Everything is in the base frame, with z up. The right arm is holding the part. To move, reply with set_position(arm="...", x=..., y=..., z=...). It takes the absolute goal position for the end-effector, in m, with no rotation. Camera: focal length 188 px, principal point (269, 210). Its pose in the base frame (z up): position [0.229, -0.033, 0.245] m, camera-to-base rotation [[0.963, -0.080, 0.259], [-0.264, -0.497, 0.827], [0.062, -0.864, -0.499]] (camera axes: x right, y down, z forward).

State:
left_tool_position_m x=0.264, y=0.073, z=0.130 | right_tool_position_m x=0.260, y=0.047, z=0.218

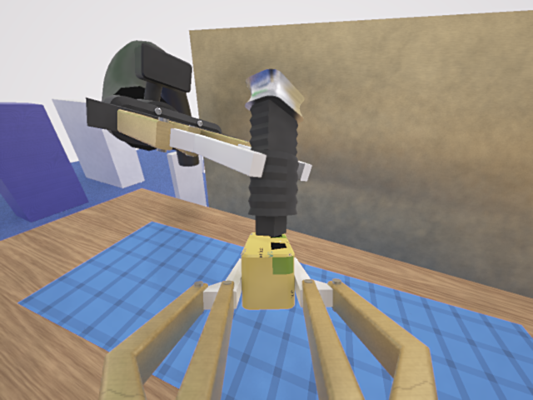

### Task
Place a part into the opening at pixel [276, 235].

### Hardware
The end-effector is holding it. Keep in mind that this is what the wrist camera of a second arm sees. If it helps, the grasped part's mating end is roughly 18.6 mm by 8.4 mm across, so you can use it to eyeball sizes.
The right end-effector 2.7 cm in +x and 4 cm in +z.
set_position(arm="right", x=0.287, y=0.047, z=0.258)
